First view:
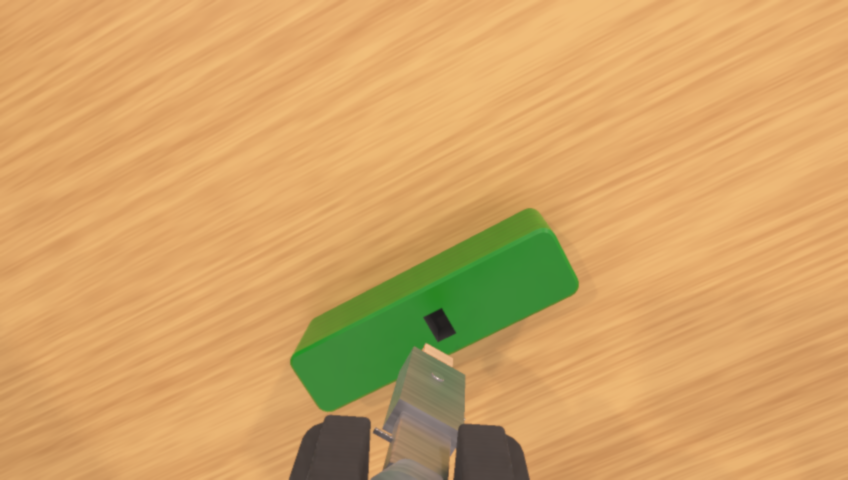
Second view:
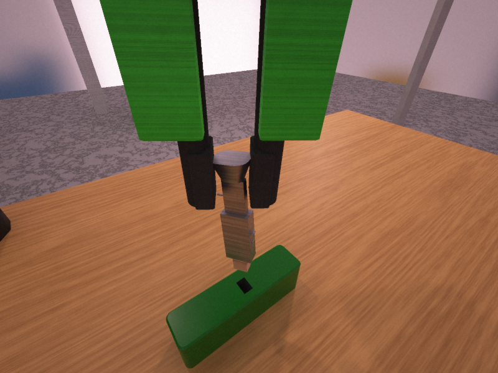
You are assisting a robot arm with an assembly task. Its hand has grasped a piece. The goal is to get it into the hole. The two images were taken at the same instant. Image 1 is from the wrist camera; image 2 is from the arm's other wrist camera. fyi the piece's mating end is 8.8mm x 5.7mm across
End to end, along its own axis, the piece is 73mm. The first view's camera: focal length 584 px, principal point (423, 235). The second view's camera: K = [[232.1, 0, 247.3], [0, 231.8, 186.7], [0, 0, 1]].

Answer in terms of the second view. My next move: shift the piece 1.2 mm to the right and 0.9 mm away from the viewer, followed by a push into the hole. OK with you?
Not yet. Swing the piece's back end 3 degrees to the right and 5 degrees toward the viewer, pivoting on its tip. Twist it 33 degrees clockwise, as seen from its back end. Then make that move, and slide it straight in.
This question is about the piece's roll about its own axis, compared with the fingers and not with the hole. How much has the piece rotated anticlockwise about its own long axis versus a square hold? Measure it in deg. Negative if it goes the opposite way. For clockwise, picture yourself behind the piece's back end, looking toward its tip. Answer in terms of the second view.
-25
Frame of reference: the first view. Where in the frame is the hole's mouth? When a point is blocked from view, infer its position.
(439, 325)
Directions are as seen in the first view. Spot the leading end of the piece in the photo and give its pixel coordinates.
(434, 358)
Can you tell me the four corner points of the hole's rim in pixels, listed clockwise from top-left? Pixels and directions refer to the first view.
(422, 317), (441, 307), (456, 333), (437, 342)
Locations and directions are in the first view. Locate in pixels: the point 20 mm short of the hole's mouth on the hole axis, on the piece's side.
(439, 353)
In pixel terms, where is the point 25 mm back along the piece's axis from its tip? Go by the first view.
(428, 396)
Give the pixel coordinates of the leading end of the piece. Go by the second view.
(242, 267)
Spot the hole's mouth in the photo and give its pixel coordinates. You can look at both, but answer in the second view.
(244, 285)
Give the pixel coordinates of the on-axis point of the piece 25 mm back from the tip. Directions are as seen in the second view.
(239, 236)
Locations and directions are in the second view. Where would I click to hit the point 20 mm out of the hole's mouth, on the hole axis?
(244, 267)
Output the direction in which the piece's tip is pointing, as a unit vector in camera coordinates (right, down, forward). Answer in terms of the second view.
[0.06, 0.86, 0.51]
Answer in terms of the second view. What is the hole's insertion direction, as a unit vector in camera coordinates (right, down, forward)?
[0.00, 0.81, 0.59]
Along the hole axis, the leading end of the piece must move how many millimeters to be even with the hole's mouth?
21.6 mm
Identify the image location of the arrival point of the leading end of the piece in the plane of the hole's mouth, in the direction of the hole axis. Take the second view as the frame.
(242, 286)
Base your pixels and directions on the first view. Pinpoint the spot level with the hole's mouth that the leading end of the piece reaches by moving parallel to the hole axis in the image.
(435, 327)
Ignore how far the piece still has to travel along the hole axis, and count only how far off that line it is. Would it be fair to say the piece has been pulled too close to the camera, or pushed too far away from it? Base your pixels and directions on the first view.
pushed
